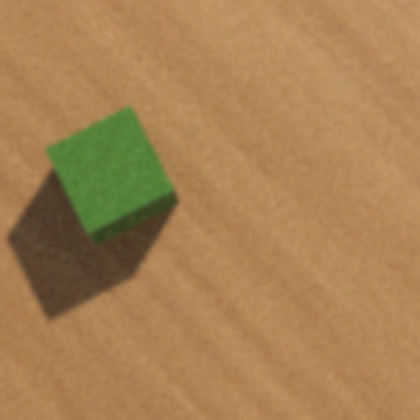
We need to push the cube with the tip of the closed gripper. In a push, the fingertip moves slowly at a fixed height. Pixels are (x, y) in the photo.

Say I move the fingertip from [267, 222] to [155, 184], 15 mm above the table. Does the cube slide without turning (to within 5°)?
Yes
